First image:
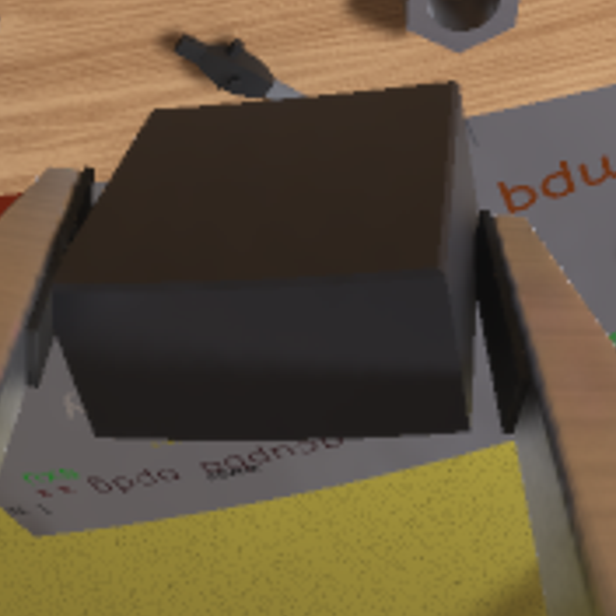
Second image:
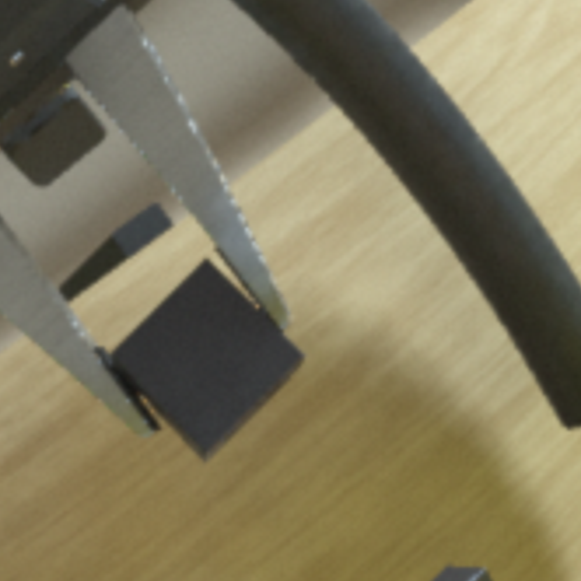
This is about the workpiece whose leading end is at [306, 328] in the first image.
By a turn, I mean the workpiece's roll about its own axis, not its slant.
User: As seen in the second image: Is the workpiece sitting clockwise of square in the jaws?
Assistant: no
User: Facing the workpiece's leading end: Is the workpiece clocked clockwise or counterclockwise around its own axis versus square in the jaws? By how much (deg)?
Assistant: counterclockwise, 9 degrees
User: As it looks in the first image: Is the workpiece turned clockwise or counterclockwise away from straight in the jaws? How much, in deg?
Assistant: clockwise, 9 degrees
